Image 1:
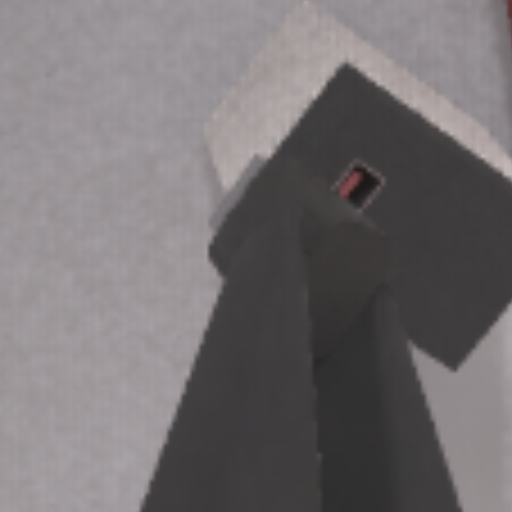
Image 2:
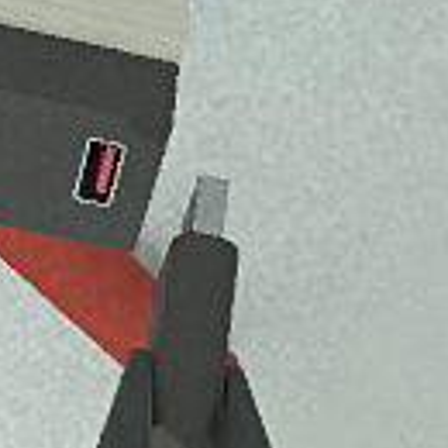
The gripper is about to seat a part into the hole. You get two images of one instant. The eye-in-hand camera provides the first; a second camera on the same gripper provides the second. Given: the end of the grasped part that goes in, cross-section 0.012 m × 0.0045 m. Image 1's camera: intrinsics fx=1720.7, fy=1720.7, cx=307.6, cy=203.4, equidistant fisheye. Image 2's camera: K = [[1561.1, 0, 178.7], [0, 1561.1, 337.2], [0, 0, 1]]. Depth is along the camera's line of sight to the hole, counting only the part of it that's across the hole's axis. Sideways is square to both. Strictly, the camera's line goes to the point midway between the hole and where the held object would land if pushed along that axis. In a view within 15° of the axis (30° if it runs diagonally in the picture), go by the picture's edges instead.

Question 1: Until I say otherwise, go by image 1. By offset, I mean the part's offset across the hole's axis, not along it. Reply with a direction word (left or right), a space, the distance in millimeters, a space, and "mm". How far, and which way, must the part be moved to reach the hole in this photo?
right 12.4 mm

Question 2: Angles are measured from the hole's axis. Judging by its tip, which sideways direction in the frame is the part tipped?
Left

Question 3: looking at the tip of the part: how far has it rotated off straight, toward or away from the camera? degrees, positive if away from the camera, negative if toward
+3°

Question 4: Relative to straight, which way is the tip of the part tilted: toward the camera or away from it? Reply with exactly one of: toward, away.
away

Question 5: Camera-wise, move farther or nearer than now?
Farther

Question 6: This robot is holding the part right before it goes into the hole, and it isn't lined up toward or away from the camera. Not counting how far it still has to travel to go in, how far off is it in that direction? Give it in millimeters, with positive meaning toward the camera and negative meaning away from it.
+10.7 mm

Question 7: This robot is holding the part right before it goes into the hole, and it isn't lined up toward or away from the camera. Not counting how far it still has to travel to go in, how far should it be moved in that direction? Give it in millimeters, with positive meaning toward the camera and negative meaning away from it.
-10.7 mm
